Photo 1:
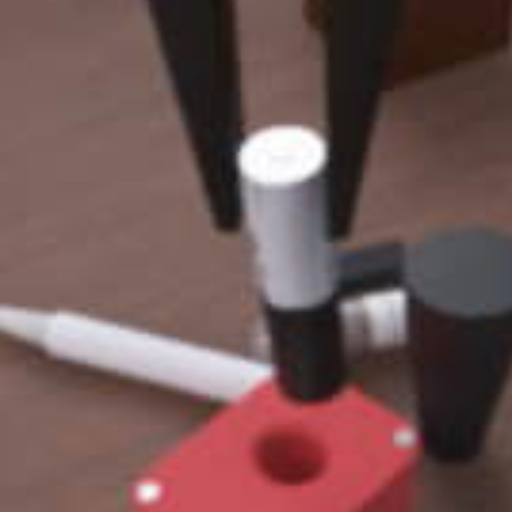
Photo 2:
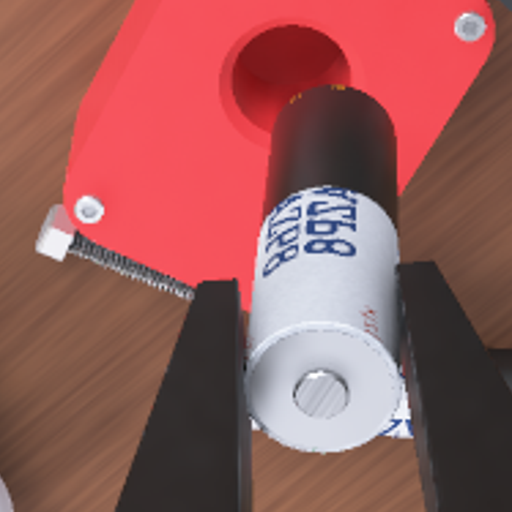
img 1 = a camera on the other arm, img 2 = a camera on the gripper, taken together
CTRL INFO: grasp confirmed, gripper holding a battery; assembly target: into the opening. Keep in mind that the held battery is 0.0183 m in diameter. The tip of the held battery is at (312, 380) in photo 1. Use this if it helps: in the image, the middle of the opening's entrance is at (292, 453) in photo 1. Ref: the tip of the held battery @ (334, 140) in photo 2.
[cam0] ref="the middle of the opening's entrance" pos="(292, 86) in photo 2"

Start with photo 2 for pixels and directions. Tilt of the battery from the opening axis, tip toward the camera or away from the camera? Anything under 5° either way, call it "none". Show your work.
If it were straight, the battery would be seen about 25° from end-on
It's seen about 26° from end-on
Its back end leans 26 - 25 = 1° away from the camera, so its tip points toward the camera
Answer: none
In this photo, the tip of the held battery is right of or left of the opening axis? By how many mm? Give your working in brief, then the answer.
Tip at (334, 140), opening at (292, 86)
Gap along the axis ≈ 25.9 mm
Pushed straight in, it lands at (325, 72)
Its miss has a component of 34.2 px right
Scale that way ≈ 6.3 px/mm
Offset = 34.2 / 6.3 = 5.4 mm
Answer: 5.4 mm right
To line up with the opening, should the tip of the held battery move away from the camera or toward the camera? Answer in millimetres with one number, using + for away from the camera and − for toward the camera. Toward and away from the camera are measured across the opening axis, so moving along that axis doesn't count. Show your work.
Photo 2: tip at (334, 140), opening at (292, 86)
Photo 1: tip at (312, 380), opening at (292, 453)
Let g be the gap along the axis, d the offset away from photo 2's camera, and s the offset to the right in photo 2
s ≈ 5.4 mm
In photo 2 it looks 8.3 mm out along the axis: 0.39 g + 0.92 d - 0.02 s = 8.3
In photo 1 it looks 17.8 mm out along the axis: 0.66 g - 0.74 d - 0.12 s = 17.8
Solving: g = 25.9 mm, d = -1.8 mm
Answer: 1.8
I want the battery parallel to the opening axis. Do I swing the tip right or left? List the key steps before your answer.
Tip at (334, 140)
50 mm back along its center line: (325, 321)
If it were straight, that would be at (356, 312)
The difference has a component of 31.8 px left
At about 8.25 px/mm, that's 31.8 / 8.25 = 3.9 mm
Its back end leans asin(3.9 / 50) = 4° that way, so its tip points right
Answer: Left
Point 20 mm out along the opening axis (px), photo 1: (290, 400)
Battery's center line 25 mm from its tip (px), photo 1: (301, 303)
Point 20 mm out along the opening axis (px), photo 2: (296, 138)
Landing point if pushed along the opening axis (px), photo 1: (314, 450)
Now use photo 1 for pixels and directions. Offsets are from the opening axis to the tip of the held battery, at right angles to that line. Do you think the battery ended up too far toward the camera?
No
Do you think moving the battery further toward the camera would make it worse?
No
